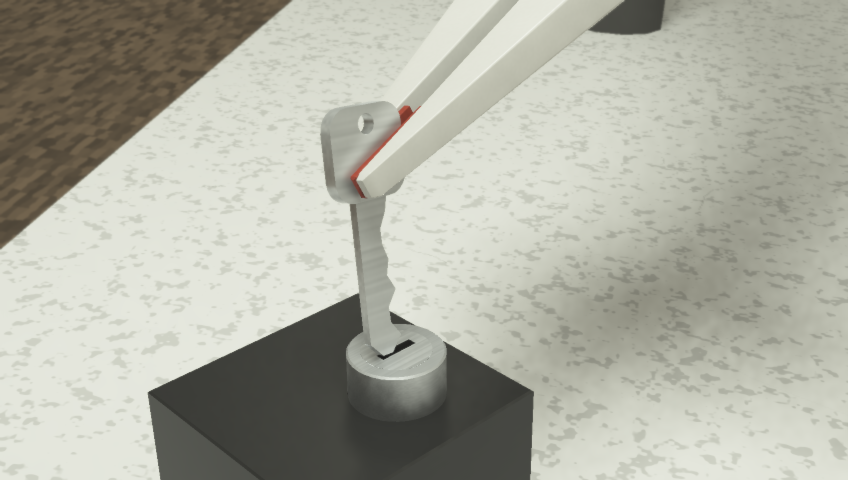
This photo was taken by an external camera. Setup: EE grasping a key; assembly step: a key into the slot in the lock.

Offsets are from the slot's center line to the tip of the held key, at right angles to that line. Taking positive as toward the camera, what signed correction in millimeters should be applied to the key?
-2.0 mm

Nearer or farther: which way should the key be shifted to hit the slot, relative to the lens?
Farther

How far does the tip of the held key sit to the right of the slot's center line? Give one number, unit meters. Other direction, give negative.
-0.0022

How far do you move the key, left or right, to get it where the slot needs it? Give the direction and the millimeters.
2.2 mm right

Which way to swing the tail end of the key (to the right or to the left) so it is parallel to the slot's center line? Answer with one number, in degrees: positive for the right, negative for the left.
4

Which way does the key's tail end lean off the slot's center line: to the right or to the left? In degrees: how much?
4 deg left

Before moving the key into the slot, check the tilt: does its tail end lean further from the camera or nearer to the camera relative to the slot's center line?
Further
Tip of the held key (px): (385, 353)
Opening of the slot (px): (396, 349)
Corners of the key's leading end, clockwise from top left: (377, 354), (386, 350), (392, 352), (383, 355)
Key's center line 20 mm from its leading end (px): (374, 255)
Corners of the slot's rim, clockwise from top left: (376, 356), (408, 339), (415, 343), (383, 360)
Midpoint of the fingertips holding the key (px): (349, 188)
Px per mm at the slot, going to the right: 5.0
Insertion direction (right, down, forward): [0.01, 0.88, 0.47]

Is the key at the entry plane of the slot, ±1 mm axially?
Yes
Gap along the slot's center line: 0.0005 m
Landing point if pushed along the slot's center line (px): (385, 355)
